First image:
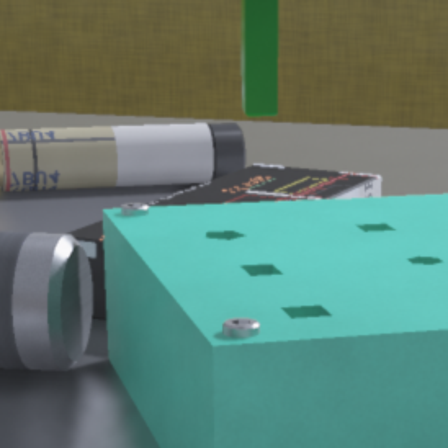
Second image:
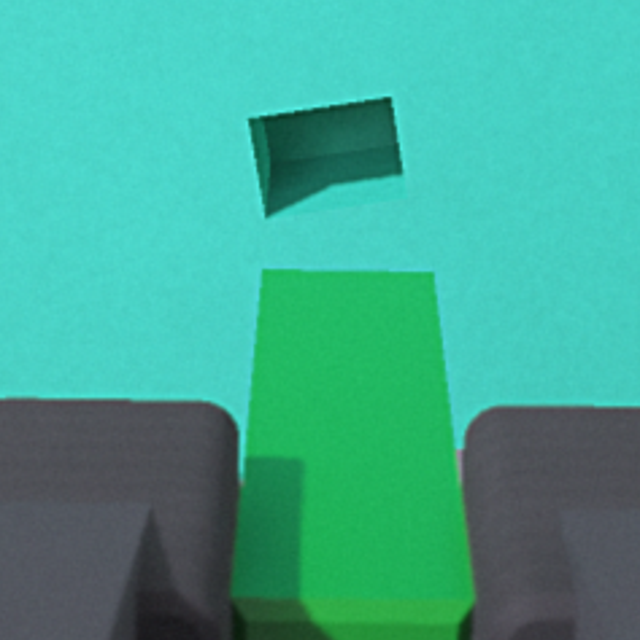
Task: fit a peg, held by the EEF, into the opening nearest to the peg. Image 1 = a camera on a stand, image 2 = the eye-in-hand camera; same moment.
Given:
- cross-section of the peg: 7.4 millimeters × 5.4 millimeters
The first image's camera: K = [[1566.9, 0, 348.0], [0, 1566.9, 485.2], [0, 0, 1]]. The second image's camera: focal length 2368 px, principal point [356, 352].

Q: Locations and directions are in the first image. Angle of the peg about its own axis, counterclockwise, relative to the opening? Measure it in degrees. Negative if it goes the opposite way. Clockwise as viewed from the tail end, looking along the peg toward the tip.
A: -10

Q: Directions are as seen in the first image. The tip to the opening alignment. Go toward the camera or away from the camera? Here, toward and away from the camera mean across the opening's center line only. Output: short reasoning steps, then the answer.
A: The first image: tip at [259, 113], opening at [261, 269]
The second image: tip at [346, 324], opening at [327, 158]
Let g be the gap along the axis, d the offset away from the first image's camera, and s the offset to the right in the first image
s ≈ -0.2 mm
In the first image it looks 25.3 mm out along the axis: 0.97 g + 0.24 d = 25.3
In the second image it looks 0.9 mm across the axis (right is positive): -1.0 d + 0.08 s = 0.9
Solving: g = 26.3 mm, d = -0.9 mm
Answer: Away
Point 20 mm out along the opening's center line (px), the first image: [260, 151]
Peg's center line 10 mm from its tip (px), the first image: [259, 50]
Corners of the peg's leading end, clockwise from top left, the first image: [245, 110], [271, 110], [274, 116], [248, 116]
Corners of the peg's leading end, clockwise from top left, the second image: [274, 276], [420, 279], [418, 371], [273, 369]
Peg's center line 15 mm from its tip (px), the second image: [348, 456]
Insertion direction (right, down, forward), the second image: [-0.01, -0.35, 0.94]
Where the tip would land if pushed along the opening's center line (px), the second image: [344, 162]
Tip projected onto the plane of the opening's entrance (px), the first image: [260, 271]
